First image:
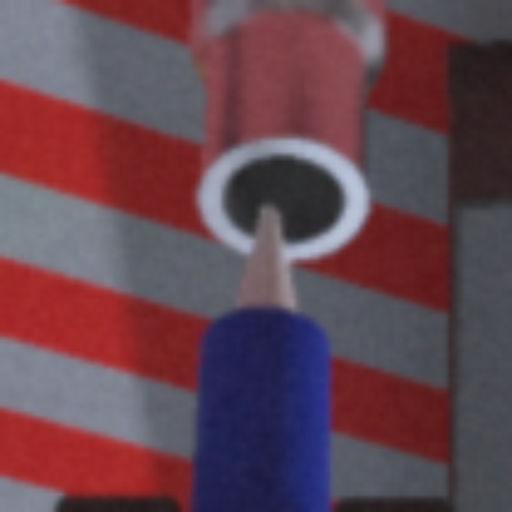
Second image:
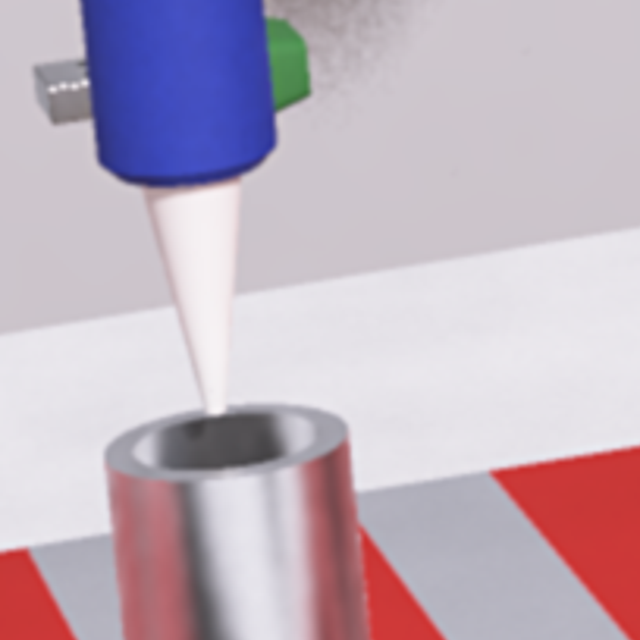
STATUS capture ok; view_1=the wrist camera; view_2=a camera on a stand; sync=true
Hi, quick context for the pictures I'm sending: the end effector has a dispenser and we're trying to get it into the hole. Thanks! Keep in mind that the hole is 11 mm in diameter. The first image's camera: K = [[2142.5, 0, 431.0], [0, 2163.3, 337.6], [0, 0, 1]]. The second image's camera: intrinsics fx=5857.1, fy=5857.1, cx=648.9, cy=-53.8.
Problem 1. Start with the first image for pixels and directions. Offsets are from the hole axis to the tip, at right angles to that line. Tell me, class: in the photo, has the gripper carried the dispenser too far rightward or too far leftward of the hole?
It has carried it too far leftward.
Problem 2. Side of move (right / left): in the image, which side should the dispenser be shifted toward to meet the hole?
Right
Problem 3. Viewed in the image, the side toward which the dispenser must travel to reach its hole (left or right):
Right
